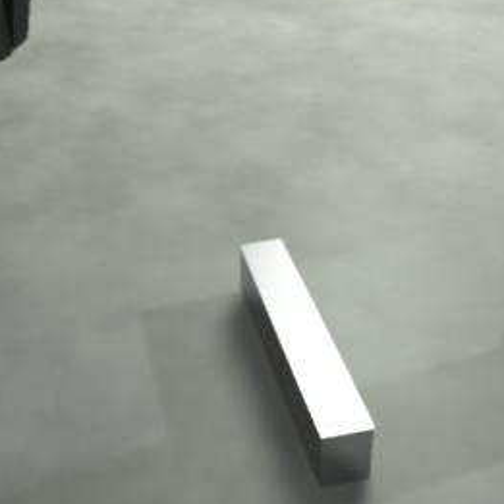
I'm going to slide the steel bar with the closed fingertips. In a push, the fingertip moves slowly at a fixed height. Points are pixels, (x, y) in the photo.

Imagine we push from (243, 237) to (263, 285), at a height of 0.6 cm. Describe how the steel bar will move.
It slides along with almost no turn.
